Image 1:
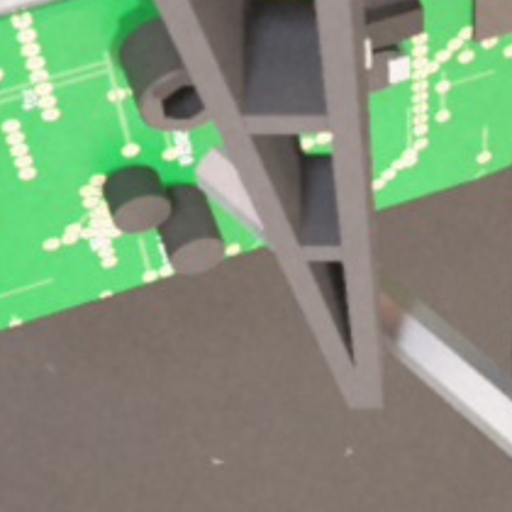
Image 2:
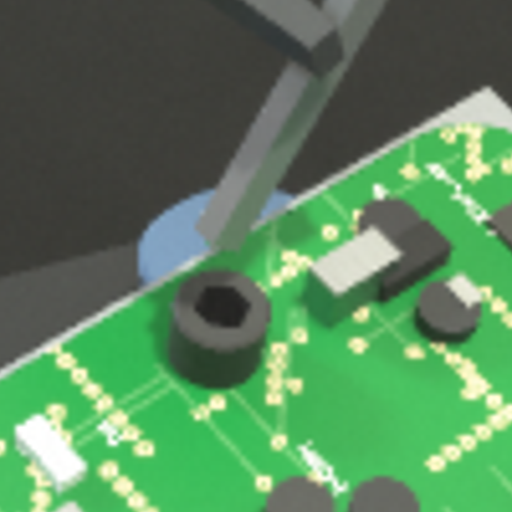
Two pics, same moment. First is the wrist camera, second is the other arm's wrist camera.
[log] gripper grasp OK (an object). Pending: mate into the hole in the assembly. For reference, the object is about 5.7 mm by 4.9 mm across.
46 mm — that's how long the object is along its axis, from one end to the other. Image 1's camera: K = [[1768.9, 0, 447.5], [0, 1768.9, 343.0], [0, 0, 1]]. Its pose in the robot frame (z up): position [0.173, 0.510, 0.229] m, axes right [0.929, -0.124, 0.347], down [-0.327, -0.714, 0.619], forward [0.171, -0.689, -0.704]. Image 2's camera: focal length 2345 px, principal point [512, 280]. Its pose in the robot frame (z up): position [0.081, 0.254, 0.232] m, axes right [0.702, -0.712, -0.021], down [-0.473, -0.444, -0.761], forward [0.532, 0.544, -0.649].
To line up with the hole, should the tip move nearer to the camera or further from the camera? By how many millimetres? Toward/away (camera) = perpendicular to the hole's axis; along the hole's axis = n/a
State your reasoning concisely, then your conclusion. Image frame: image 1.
Image 1: tip at [212, 161], hole at [186, 102]
Image 2: tip at [218, 236], hole at [222, 306]
Let g be the gap along the axis, d the offset away from image 1's camera, and s the offset to the right in image 1
s ≈ 0.2 mm
In image 1 it looks 6.4 mm out along the axis: 0.79 g + 0.61 d = 6.4
In image 2 it looks 6.9 mm out along the axis: 0.58 g - 0.49 d + 0.65 s = 6.9
Solving: g = 9.8 mm, d = -2.2 mm
=> further, 2.2 mm

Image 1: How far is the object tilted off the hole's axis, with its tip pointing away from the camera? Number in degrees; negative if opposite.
-3

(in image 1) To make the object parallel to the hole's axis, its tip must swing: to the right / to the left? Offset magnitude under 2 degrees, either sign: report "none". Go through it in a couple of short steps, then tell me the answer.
Tip at [212, 161]
30 mm back along its center line: [426, 344]
If it were straight, that would be at [310, 410]
The difference has a component of 133.5 px to the right
At about 10.68 px/mm, that's 133.5 / 10.68 = 12.5 mm
Its tail end leans asin(12.5 / 30) = 25° that way, so its tip points to the left
=> right

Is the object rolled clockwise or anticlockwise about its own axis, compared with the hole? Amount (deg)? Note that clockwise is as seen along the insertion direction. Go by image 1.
0 degrees
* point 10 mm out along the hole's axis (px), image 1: [215, 176]
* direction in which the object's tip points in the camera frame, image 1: [-0.72, -0.61, 0.33]
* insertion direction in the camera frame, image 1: [-0.36, -0.81, 0.45]
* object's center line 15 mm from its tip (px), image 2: [284, 122]
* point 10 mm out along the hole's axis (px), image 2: [232, 249]
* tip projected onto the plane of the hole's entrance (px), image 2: [208, 292]
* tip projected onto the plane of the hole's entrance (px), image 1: [183, 89]

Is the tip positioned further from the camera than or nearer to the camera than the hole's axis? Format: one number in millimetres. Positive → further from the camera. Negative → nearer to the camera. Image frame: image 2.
1.5

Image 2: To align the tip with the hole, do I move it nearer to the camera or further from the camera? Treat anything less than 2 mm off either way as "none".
none
